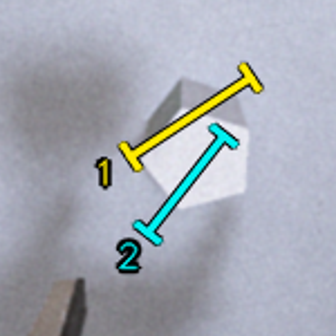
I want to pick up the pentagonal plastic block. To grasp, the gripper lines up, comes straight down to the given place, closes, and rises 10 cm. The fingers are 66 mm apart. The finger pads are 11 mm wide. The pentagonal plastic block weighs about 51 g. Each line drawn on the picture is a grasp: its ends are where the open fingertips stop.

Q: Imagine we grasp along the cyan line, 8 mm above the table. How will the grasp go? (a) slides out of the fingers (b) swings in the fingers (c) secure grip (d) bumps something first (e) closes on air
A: d
